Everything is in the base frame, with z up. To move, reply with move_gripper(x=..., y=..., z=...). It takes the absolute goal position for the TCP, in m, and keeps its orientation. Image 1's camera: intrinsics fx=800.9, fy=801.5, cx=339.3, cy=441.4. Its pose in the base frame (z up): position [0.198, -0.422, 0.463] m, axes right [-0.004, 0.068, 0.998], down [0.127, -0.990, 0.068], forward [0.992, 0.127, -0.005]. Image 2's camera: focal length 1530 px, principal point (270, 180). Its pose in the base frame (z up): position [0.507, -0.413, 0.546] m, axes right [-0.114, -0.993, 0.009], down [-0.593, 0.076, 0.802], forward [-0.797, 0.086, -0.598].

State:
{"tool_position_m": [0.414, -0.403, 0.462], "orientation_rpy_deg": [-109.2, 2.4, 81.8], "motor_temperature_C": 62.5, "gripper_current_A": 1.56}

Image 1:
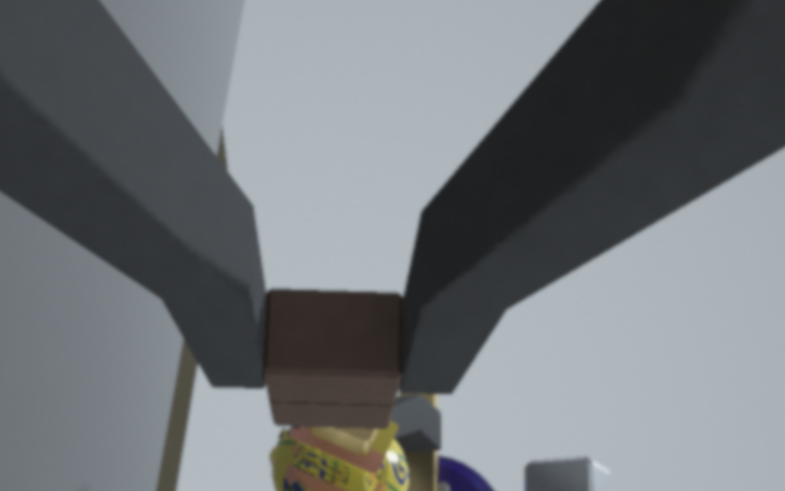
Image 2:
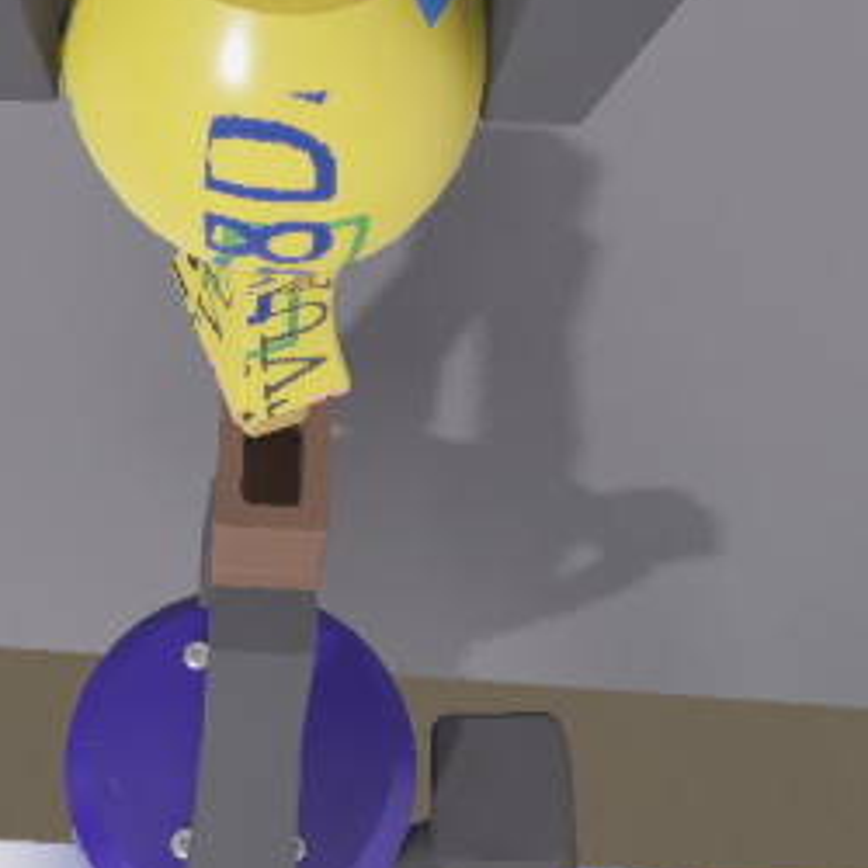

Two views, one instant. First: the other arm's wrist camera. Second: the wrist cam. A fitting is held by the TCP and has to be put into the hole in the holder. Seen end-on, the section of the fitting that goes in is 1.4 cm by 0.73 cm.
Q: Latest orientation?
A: [-109.2, 2.4, 81.8]

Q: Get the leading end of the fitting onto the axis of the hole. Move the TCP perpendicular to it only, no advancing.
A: move_gripper(x=0.413, y=-0.406, z=0.459)

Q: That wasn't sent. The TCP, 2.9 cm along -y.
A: move_gripper(x=0.414, y=-0.432, z=0.462)
